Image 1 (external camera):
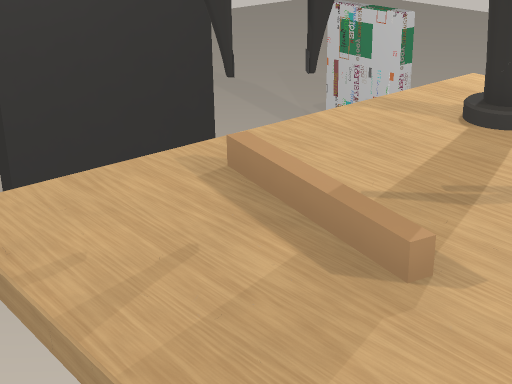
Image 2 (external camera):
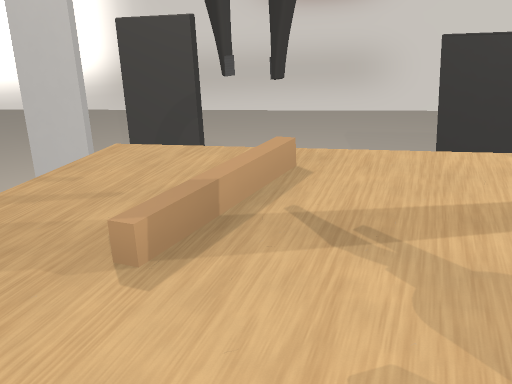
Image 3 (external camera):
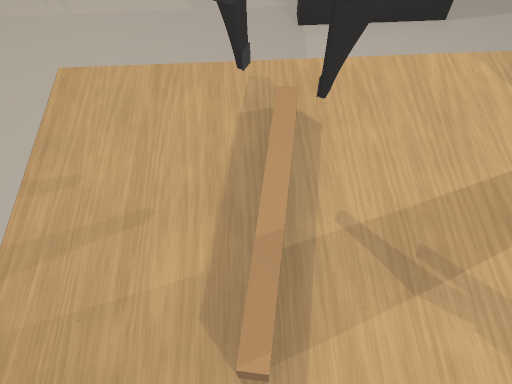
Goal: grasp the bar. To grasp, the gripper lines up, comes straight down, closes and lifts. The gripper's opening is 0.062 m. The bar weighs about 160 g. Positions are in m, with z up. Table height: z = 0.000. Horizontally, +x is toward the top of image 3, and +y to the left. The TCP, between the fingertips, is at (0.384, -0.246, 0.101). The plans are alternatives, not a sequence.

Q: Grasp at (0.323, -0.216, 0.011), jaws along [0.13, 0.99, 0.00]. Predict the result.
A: A finger hits the bar on the way in.

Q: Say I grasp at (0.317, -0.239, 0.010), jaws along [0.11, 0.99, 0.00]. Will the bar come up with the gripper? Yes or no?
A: Yes

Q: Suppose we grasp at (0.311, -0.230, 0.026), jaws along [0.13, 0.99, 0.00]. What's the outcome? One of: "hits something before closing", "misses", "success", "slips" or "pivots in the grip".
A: success
